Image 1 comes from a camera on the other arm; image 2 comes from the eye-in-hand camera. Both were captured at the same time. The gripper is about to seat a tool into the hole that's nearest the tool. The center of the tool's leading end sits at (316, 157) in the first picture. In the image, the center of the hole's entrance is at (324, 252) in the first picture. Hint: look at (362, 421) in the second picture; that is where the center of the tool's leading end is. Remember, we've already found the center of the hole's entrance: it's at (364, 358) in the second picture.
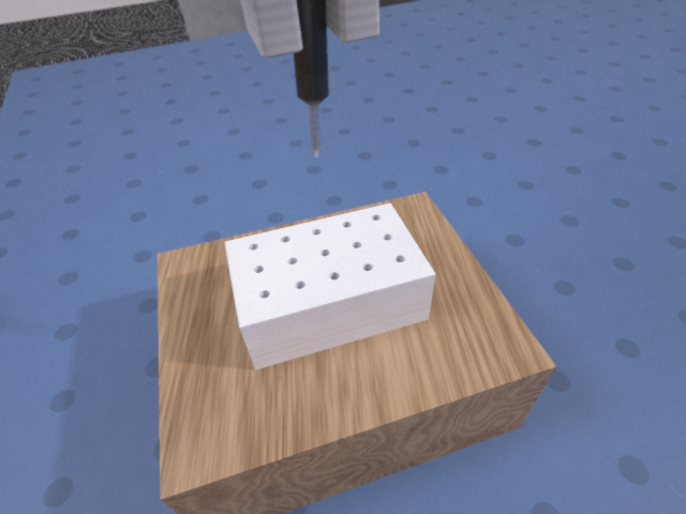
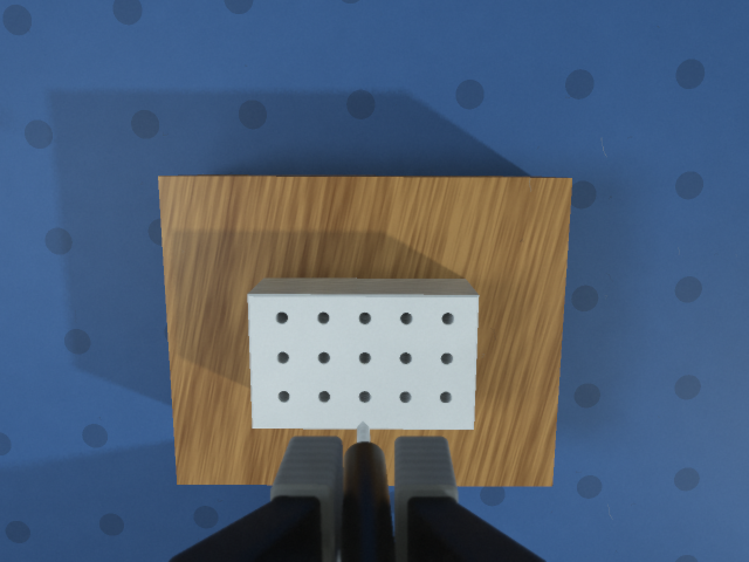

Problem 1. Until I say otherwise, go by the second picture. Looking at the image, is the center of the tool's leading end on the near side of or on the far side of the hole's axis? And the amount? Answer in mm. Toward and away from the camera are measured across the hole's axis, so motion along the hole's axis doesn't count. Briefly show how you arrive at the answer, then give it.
The second picture: leading end at (362, 421), hole at (364, 358)
The first picture: leading end at (316, 157), hole at (324, 252)
Let g be the gap along the axis, d the offset away from the second picture's camera, and s the offset to the right in the second picture
s ≈ 0.5 mm
In the second picture it looks 14.6 mm out along the axis: 0.31 g + 0.95 d = 14.6
In the first picture it looks 28.0 mm out along the axis: 0.72 g - 0.69 d + 0.1 s = 28.0
Solving: g = 40.8 mm, d = 2.1 mm
Answer: Far side, 2.1 mm
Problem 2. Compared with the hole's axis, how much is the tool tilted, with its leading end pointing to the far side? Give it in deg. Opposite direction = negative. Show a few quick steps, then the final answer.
Leading end at (362, 421)
30 mm back along its center line: (365, 490)
If it were straight, that would be at (358, 490)
The difference has a component of 0.2 px to the far side
At about 5.04 px/mm, that's 0.2 / 5.04 = 0.0 mm
Its rear end leans asin(0.0 / 30) = 0° that way
Answer: 0
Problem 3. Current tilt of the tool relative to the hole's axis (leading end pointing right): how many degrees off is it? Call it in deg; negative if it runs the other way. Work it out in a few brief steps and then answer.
Leading end at (362, 421)
30 mm back along its center line: (365, 490)
If it were straight, that would be at (358, 490)
The difference has a component of 6.7 px right
At about 5.49 px/mm, that's 6.7 / 5.49 = 1.2 mm
Its rear end leans asin(1.2 / 30) = 2° that way, so its leading end points left
Answer: -2
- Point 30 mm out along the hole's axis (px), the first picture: (317, 184)
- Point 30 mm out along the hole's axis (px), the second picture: (362, 395)
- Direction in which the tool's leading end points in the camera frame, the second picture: [-0.04, -0.19, 0.98]
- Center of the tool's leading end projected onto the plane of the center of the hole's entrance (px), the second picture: (365, 364)
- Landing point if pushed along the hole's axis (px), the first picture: (327, 255)
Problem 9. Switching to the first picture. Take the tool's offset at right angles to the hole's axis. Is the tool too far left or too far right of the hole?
right
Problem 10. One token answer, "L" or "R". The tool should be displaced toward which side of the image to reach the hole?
L
